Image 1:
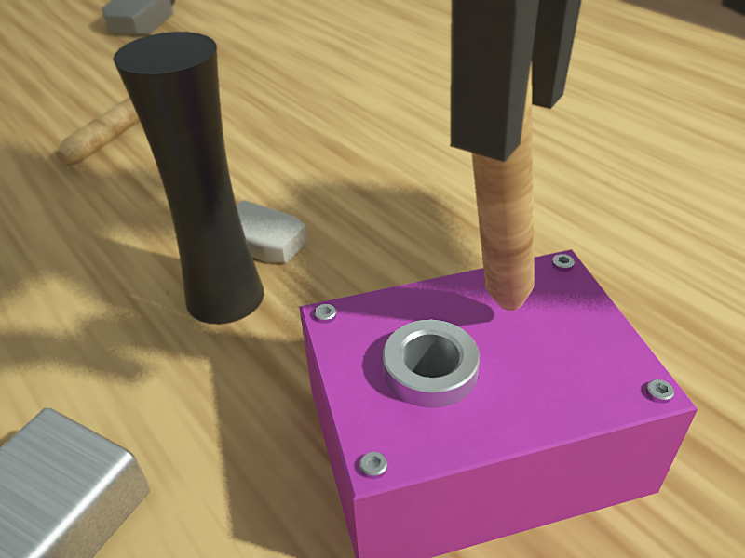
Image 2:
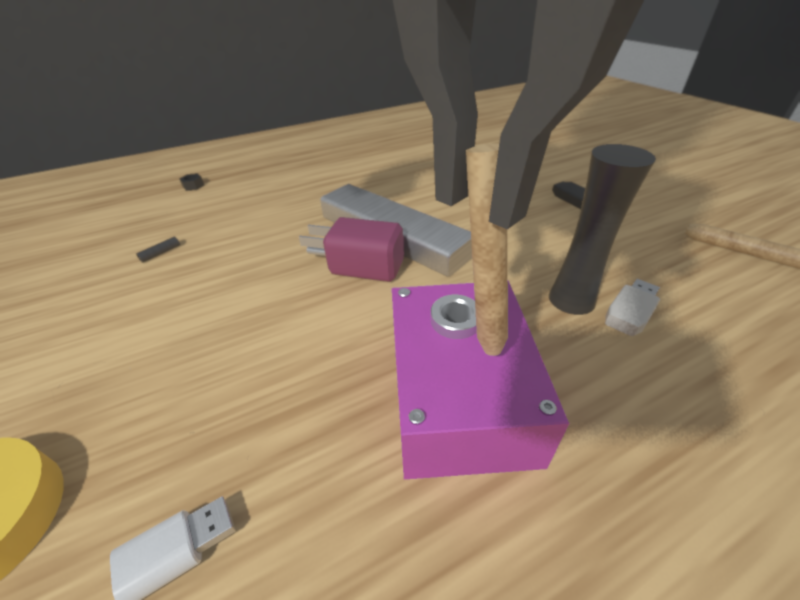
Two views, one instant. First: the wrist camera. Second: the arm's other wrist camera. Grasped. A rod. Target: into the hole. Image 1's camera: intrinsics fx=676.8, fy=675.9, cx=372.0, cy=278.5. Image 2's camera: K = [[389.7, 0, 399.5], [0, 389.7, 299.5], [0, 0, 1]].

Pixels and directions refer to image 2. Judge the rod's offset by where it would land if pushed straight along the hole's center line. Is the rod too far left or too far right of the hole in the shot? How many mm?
Right, 15 mm

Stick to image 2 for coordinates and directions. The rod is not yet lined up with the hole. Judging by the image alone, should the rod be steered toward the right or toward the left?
Toward the left

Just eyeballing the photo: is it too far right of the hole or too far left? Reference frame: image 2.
It's too far right.

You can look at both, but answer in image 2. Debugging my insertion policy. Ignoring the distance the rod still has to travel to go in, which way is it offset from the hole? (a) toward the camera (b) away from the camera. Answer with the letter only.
a

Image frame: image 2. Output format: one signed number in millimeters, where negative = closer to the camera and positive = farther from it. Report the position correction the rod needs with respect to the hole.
19

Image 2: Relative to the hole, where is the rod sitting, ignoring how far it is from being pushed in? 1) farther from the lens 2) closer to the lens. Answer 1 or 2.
2

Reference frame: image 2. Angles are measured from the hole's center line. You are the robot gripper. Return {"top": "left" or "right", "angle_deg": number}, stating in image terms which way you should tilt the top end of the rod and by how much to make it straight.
{"top": "right", "angle_deg": 9}

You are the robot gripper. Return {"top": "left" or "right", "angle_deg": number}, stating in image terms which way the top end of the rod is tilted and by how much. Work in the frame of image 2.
{"top": "left", "angle_deg": 9}

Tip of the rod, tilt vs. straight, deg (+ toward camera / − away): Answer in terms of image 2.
9°
